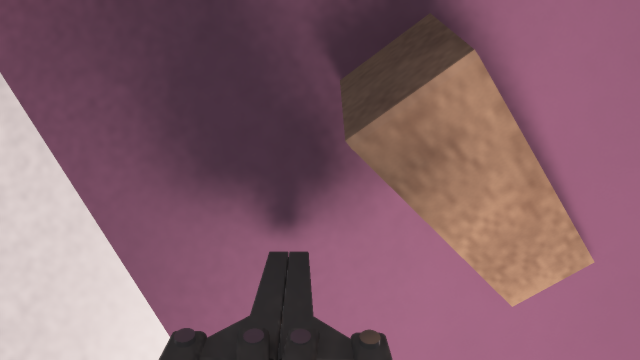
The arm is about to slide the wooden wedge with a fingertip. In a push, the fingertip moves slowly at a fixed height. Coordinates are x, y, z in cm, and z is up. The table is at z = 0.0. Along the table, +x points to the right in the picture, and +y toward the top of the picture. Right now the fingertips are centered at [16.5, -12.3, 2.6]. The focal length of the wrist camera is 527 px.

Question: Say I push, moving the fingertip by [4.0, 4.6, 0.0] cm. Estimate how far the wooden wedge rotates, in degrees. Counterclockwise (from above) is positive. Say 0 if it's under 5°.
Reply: -32

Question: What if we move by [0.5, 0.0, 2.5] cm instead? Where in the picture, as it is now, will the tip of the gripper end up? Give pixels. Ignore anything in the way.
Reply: [301, 339]
